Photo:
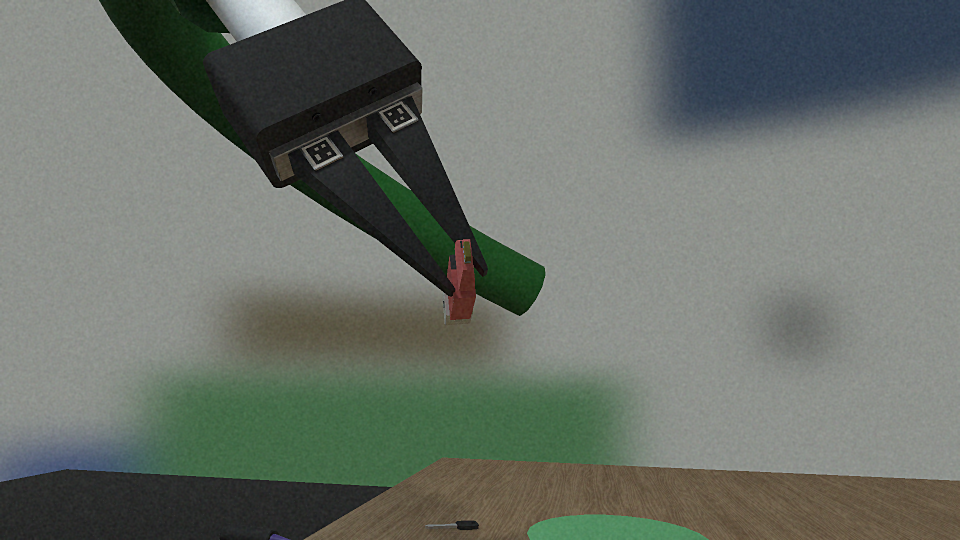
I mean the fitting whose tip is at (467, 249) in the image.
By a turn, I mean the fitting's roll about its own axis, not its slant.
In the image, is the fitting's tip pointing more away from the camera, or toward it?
toward
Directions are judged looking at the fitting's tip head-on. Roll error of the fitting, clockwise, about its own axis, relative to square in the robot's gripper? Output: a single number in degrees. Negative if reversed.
+30
